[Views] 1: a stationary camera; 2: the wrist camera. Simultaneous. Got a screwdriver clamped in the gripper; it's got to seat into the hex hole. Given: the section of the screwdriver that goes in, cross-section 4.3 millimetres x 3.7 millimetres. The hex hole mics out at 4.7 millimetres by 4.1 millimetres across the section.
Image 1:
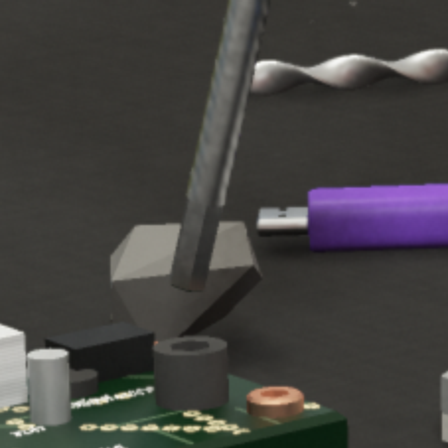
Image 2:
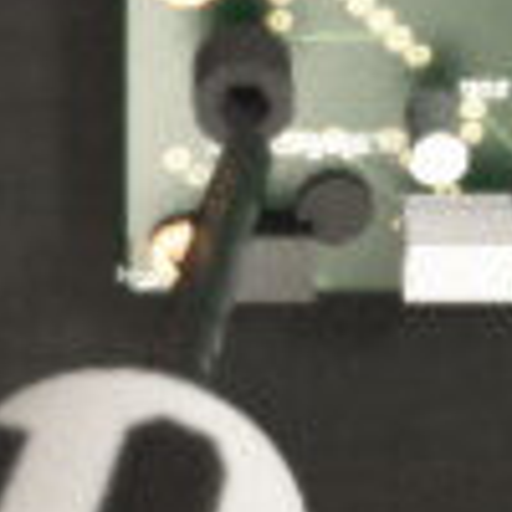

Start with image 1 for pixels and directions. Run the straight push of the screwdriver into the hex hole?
Not yet. Swing the screwdriver's tail end 14° left and 8° away from the camera, pivoting on its tip. Then guide it straight in.
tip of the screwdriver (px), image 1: (186, 285)
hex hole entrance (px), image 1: (190, 345)
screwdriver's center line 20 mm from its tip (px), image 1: (225, 109)
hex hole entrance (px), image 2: (244, 107)
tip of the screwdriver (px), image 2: (246, 154)
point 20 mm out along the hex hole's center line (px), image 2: (251, 250)
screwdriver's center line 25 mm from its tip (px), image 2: (211, 264)
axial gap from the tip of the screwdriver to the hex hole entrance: 7 mm
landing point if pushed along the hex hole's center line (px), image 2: (244, 108)
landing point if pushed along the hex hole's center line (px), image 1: (189, 345)
